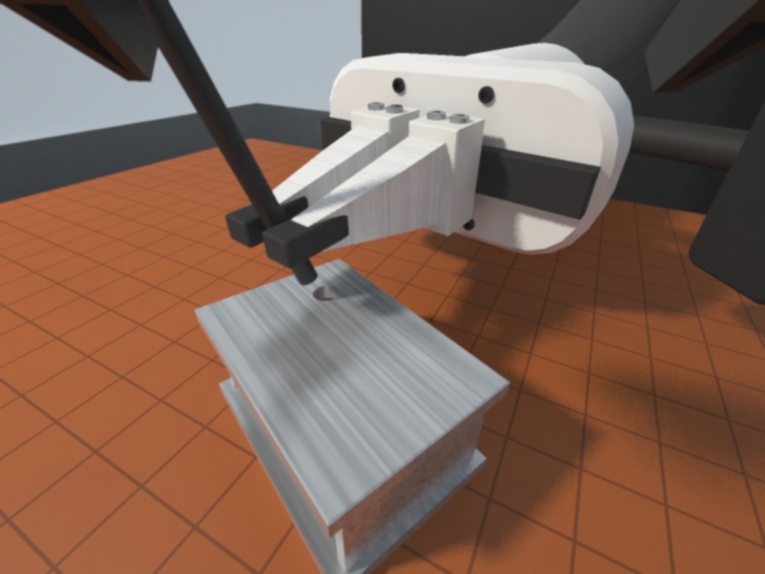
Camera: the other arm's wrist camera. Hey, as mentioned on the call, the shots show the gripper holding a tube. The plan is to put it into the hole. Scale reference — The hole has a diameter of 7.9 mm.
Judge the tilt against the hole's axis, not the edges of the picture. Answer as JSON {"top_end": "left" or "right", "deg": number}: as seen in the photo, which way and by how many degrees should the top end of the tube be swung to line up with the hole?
{"top_end": "right", "deg": 19}

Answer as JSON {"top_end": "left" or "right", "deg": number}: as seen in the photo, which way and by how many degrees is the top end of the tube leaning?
{"top_end": "left", "deg": 19}

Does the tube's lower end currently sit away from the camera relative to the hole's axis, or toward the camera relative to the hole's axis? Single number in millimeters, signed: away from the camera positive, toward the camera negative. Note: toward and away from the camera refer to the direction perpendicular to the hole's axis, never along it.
-1.7

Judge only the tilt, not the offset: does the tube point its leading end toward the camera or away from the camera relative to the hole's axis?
Away

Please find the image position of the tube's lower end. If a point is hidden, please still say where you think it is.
(308, 278)

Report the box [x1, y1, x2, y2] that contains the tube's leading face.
[299, 271, 317, 285]

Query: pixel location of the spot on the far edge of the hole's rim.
(325, 285)

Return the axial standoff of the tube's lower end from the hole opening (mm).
6.6 mm

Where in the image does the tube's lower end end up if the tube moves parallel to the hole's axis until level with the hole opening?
(310, 297)

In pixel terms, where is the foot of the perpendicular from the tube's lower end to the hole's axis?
(324, 273)

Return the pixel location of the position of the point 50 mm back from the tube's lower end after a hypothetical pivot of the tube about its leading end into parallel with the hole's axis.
(286, 71)
